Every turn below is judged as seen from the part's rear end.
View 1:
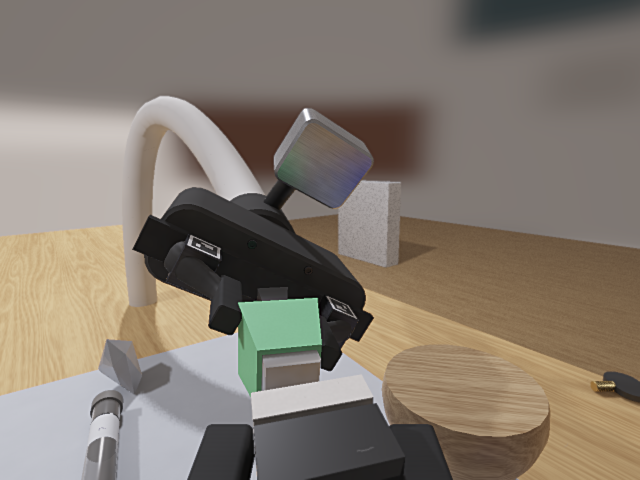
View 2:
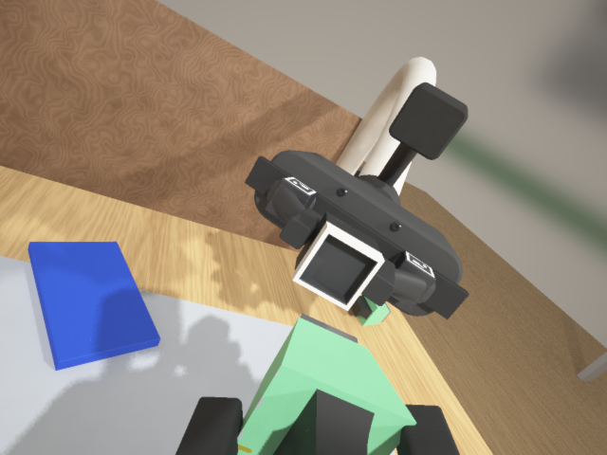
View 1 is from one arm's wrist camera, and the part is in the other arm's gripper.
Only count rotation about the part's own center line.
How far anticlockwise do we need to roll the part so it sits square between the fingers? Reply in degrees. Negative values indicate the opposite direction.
27

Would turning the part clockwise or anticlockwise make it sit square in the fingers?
anticlockwise
